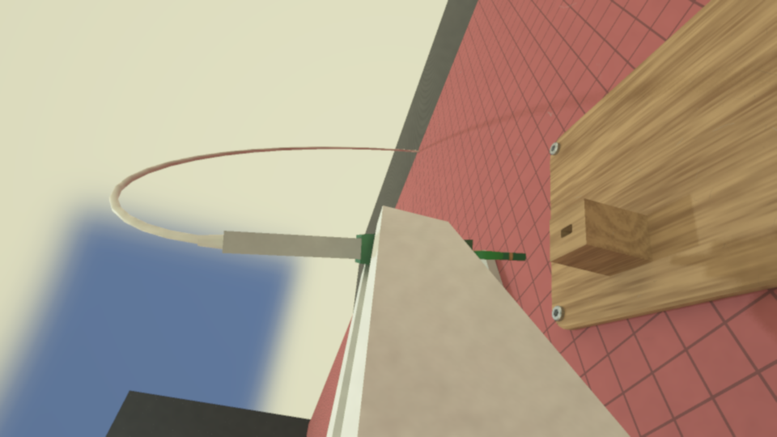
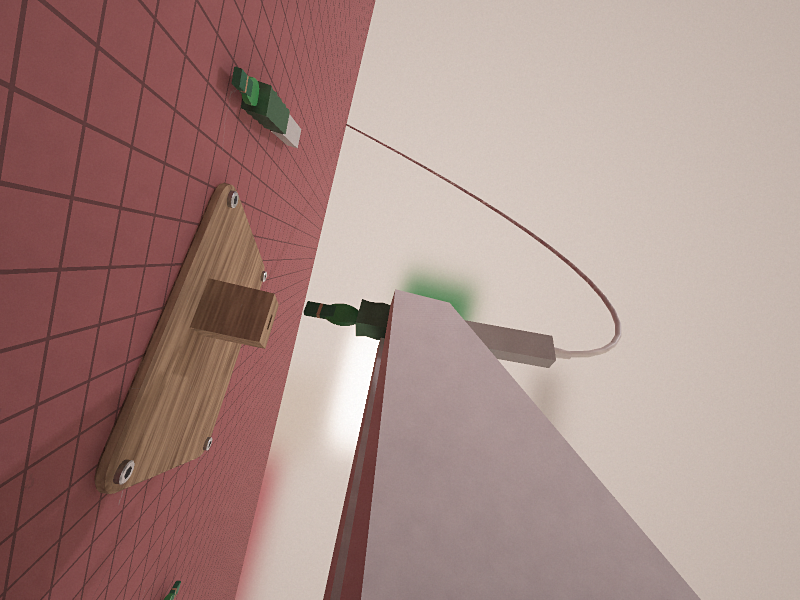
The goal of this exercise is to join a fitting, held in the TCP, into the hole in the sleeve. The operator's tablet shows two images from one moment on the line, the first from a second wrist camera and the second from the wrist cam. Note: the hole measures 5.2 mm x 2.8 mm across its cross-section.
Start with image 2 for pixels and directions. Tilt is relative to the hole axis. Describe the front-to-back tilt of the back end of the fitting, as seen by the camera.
Leaning toward the camera
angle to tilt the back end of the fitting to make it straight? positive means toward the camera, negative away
-10°
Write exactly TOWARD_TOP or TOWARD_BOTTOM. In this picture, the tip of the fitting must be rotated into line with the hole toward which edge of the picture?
TOWARD_TOP
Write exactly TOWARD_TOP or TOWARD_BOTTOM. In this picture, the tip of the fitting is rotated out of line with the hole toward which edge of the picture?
TOWARD_BOTTOM
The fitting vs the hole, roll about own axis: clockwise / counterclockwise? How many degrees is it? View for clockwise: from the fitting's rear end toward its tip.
19° clockwise
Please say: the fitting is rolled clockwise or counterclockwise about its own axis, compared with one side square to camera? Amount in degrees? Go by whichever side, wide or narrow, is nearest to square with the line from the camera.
Can't tell exactly from this view: probably between 52° clockwise and 20° clockwise. I'd look again from closer, or from another side.
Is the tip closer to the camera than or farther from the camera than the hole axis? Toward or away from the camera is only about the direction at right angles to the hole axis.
Closer
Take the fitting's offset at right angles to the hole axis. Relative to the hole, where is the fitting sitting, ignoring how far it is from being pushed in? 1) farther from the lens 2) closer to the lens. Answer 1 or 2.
2
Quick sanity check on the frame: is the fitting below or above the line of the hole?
Above
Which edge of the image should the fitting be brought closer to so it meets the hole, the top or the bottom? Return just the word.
bottom
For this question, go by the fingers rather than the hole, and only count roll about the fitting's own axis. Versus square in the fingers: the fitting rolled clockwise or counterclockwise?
Counterclockwise
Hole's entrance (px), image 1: (566, 231)
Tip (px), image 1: (521, 256)
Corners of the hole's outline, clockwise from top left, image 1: (560, 229), (572, 223), (572, 232), (560, 238)
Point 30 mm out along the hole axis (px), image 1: (467, 205)
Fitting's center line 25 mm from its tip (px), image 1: (437, 252)
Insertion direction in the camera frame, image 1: [0.96, 0.23, 0.16]
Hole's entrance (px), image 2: (269, 322)
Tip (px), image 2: (305, 308)
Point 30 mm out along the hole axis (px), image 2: (358, 341)
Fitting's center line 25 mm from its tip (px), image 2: (383, 322)
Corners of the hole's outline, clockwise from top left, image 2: (271, 313), (272, 315), (268, 330), (266, 328)
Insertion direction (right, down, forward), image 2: [-0.96, -0.23, -0.16]
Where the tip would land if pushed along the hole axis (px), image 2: (271, 300)
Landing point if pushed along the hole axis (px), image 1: (556, 265)
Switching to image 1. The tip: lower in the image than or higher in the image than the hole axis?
Lower
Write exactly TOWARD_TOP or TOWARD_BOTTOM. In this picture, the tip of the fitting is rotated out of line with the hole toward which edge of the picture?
TOWARD_TOP
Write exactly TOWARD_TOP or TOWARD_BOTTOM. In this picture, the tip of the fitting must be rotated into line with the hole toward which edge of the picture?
TOWARD_BOTTOM
